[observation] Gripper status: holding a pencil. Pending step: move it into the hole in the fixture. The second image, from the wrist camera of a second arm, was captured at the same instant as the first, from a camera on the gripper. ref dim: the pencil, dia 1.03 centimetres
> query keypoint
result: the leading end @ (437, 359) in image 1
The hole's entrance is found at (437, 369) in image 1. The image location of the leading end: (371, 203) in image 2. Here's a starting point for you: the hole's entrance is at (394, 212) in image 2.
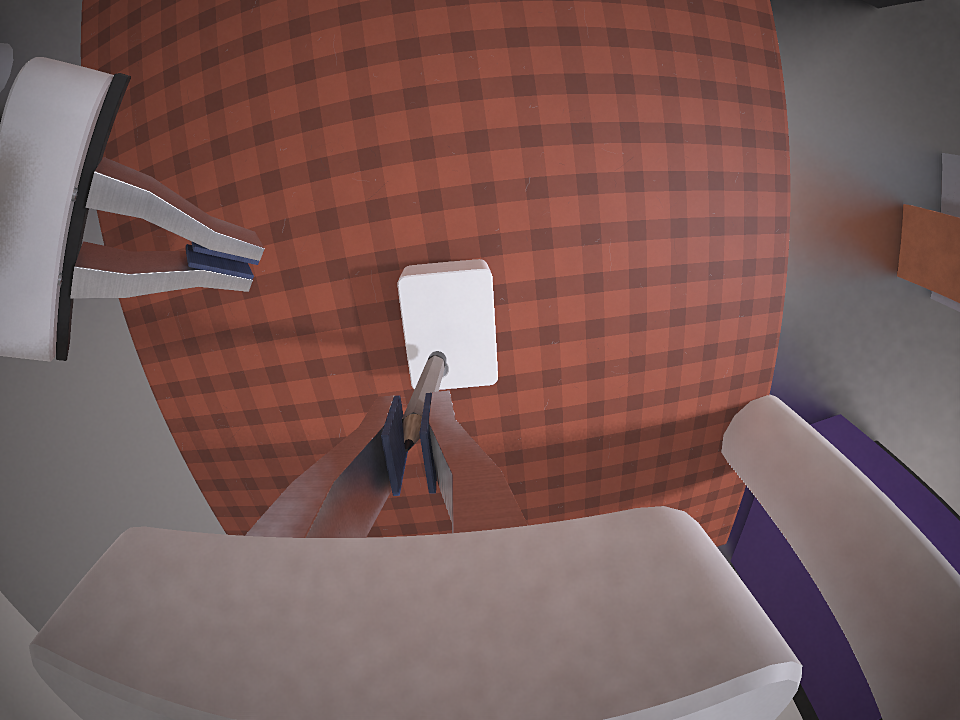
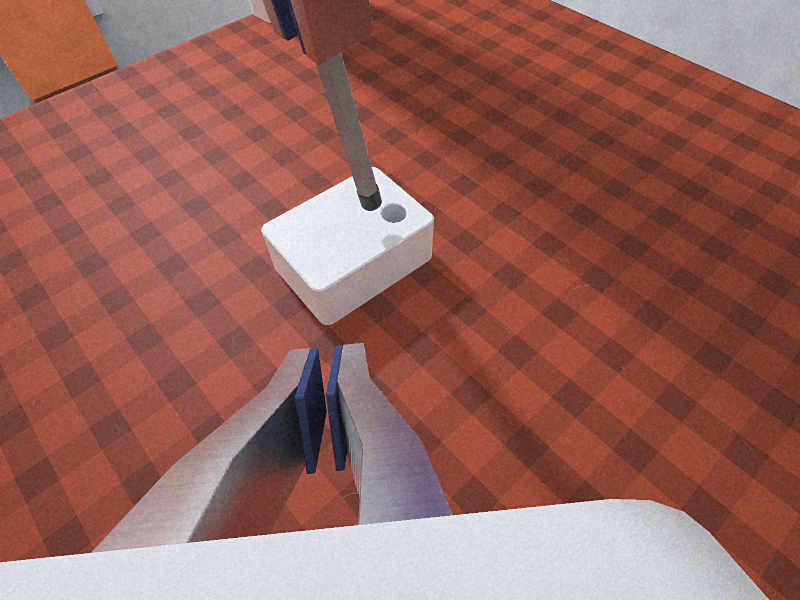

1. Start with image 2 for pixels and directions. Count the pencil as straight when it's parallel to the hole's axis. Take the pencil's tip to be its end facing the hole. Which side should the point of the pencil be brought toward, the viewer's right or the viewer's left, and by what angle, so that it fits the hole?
The viewer's left, 7.0°
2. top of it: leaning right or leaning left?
left
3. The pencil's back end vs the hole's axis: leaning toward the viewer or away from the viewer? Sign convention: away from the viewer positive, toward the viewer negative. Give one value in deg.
-8.2
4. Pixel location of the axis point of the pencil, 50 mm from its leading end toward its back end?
(348, 126)
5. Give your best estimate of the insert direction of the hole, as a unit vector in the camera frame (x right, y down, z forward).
[0.02, 0.57, 0.82]
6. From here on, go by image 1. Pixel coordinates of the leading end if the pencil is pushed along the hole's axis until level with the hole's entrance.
(438, 350)
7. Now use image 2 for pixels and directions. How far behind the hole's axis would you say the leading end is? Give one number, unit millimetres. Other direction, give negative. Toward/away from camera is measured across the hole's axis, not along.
-6
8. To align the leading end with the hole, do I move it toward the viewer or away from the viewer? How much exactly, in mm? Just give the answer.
away, 6 mm
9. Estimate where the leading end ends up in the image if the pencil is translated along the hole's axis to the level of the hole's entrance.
(373, 222)
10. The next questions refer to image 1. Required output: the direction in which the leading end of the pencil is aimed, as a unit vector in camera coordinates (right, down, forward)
[0.00, -0.23, 0.97]
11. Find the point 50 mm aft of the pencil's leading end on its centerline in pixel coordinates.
(428, 386)
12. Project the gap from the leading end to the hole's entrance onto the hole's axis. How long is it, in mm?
13 mm
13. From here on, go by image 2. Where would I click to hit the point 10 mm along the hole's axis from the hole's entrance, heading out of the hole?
(393, 198)
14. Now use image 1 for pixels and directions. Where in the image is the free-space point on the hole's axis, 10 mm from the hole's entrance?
(437, 376)
